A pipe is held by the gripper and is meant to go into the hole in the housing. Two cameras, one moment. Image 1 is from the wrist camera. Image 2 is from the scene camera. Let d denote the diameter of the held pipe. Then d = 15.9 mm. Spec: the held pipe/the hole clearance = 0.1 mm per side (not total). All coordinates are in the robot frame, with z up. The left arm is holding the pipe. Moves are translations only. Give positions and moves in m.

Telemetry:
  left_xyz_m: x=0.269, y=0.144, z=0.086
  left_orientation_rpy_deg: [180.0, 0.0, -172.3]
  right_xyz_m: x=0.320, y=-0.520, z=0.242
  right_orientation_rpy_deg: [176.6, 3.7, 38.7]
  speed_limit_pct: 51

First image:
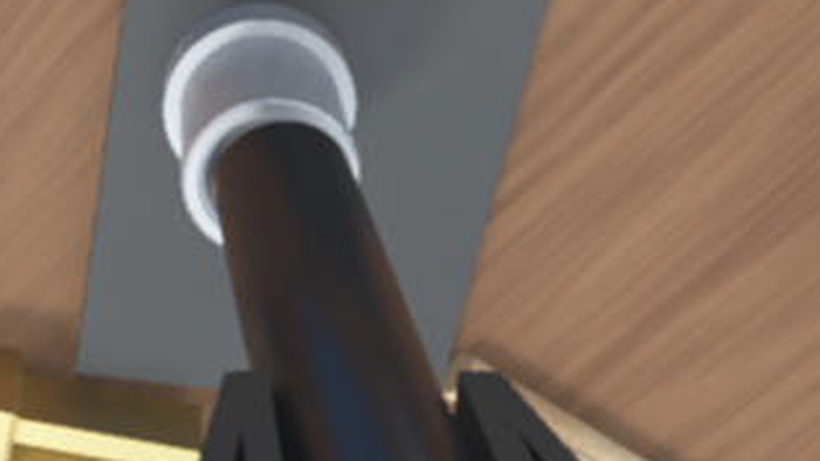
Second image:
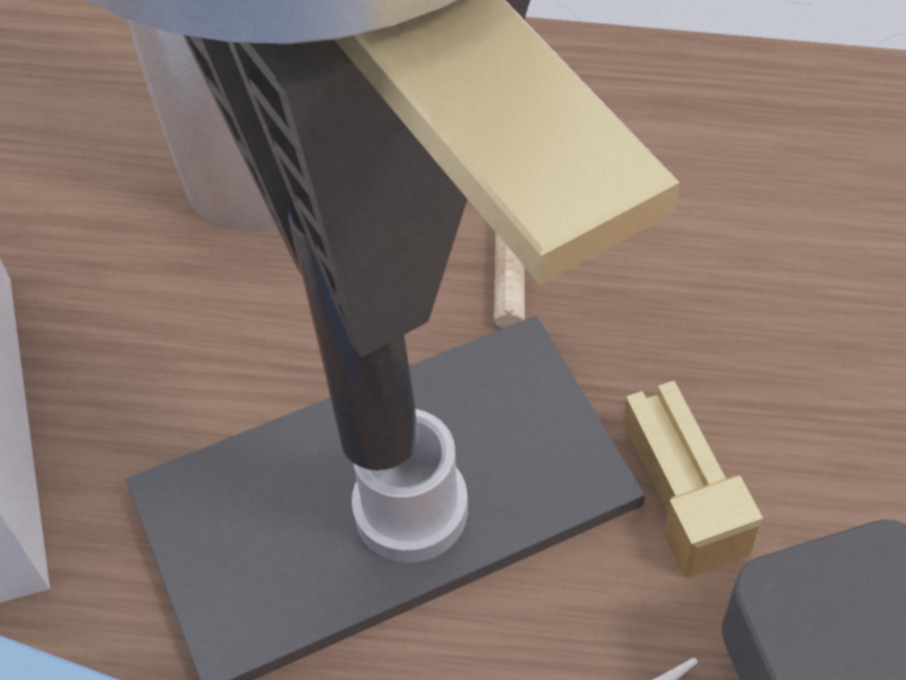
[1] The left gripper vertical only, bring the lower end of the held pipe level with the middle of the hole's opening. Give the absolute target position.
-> x=0.269, y=0.144, z=0.076

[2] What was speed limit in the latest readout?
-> 51%

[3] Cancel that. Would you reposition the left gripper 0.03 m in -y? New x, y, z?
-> x=0.269, y=0.114, z=0.086
